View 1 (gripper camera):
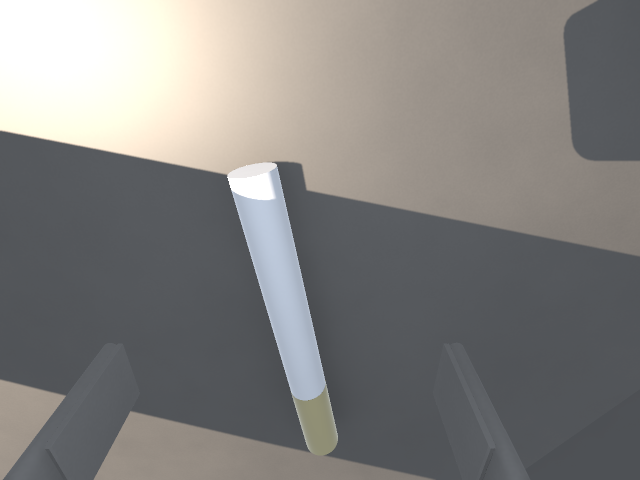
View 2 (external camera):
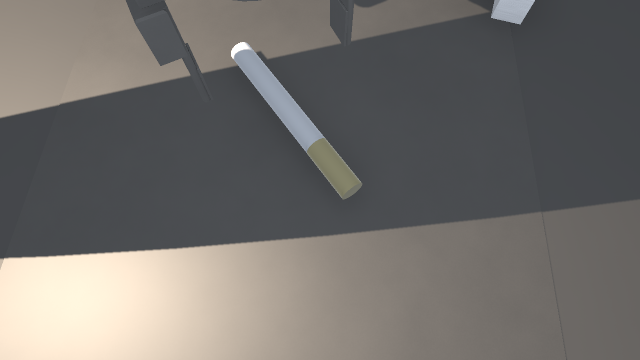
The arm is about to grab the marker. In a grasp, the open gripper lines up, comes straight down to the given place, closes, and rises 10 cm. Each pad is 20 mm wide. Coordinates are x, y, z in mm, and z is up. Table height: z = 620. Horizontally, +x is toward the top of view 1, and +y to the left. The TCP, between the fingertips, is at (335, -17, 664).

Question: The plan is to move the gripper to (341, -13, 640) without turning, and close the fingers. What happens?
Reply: The fingers miss it, and close on air.
